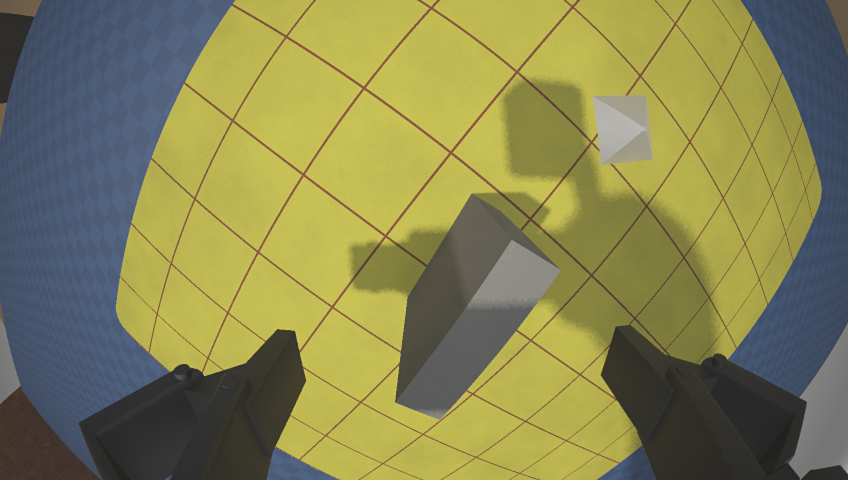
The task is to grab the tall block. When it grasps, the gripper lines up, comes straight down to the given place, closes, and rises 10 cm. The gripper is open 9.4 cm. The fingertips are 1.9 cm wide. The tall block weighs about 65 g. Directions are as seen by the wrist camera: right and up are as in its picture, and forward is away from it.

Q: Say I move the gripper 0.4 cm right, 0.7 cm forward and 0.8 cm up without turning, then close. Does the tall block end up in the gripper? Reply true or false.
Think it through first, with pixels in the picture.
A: Open fingertips: (317, 327) and (609, 322)
Their height above the table: 6.5 cm
Way in: clear.
The fingers overlap it by 0.9 cm from their tips.
Width at the pads: 2.8 cm
Once gripped, the pads press on it head-on.
Weight: about 65 g
Center of mass: (459, 288), 0.1 cm horizontally from the middle of where it's gripped
The pads can hold that.
Answer: true

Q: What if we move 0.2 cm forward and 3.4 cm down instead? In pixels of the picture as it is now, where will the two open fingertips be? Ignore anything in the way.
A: (314, 447) and (589, 439)

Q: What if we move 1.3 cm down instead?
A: (305, 397) and (602, 390)
